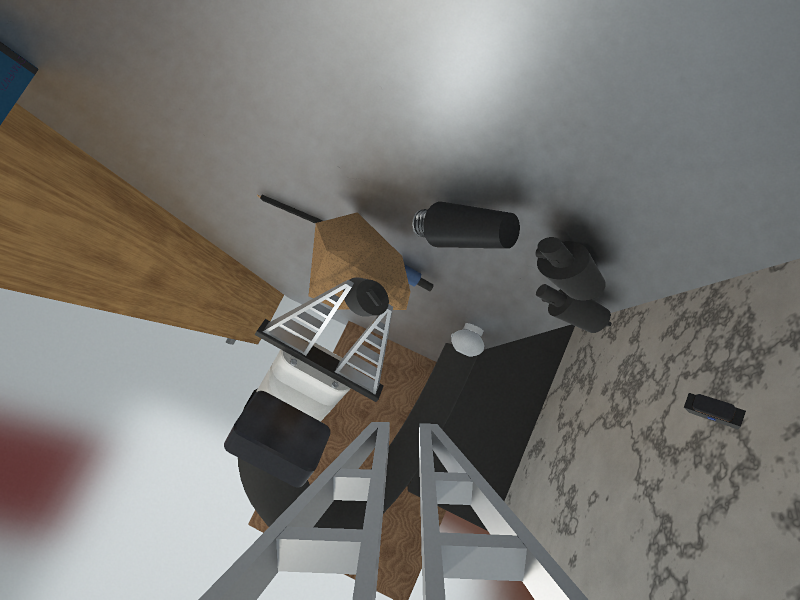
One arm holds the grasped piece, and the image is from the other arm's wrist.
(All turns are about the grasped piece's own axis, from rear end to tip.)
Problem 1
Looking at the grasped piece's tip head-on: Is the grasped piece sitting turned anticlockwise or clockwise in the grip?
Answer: Clockwise
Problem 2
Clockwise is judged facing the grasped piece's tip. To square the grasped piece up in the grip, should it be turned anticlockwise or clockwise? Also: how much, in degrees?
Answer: Anticlockwise, 21.6°
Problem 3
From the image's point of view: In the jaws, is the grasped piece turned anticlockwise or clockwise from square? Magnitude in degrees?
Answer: Clockwise, 21.6°
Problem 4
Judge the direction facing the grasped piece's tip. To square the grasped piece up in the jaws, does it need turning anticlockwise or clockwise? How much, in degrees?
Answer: Anticlockwise, 21.6°
